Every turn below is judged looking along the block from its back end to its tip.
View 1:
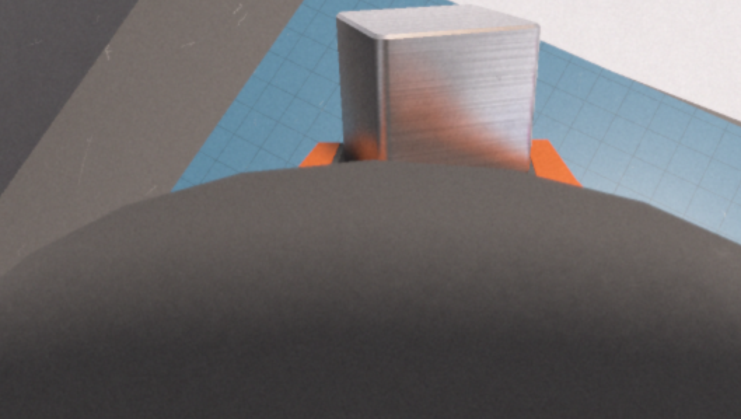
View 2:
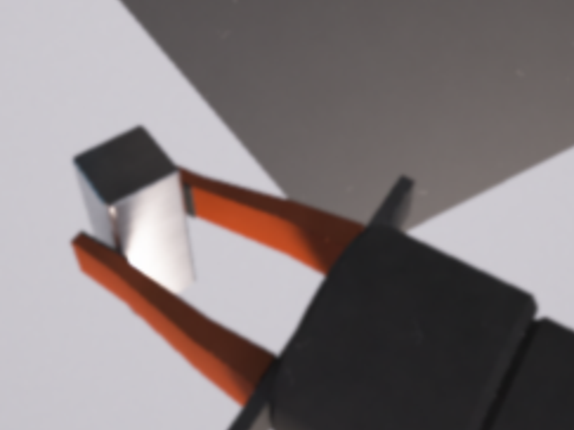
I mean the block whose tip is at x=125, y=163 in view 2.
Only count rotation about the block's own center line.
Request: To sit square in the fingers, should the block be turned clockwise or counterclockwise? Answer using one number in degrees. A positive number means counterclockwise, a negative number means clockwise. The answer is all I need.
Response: -22
